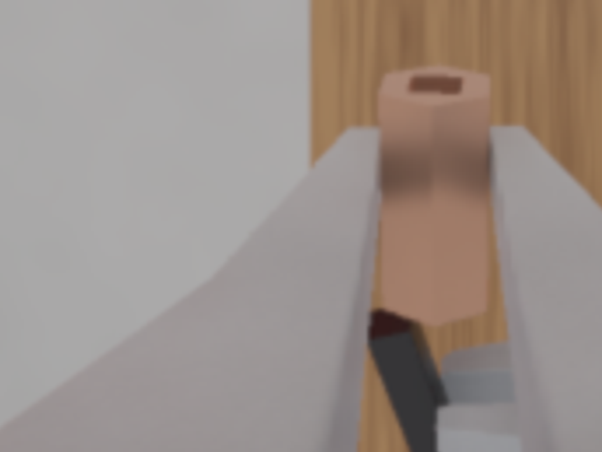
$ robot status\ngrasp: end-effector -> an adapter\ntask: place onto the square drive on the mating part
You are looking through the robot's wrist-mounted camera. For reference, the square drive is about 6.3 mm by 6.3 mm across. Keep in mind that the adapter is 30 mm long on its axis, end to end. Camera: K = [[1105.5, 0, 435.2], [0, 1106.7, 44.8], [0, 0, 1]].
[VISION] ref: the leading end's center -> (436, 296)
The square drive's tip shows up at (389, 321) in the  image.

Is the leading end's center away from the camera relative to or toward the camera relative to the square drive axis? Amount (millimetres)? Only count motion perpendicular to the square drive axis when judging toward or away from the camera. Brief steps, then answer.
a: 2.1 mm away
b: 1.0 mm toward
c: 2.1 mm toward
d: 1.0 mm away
Leading end at (436, 296), square drive at (389, 321)
Gap along the axis ≈ 2.3 mm
Pushed straight on, it lands at (441, 310)
Its miss has a component of 9.5 px toward the camera
Scale that way ≈ 4.44 px/mm
Offset = 9.5 / 4.44 = 2.1 mm
=> c

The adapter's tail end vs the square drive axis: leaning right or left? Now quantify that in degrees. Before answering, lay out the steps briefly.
Leading end at (436, 296)
20 mm back along its center line: (436, 156)
If it were straight, that would be at (391, 170)
The difference has a component of 46.8 px right
At about 7.91 px/mm, that's 46.8 / 7.91 = 5.9 mm
Its tail end leans asin(5.9 / 20) = 17° that way, so its leading end points left
=> Right, 17 deg

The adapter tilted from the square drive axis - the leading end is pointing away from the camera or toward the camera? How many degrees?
Toward, 3 deg
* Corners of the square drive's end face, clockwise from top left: (369, 310), (413, 301), (410, 332), (364, 341)
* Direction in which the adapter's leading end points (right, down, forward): [0.00, 0.96, 0.29]
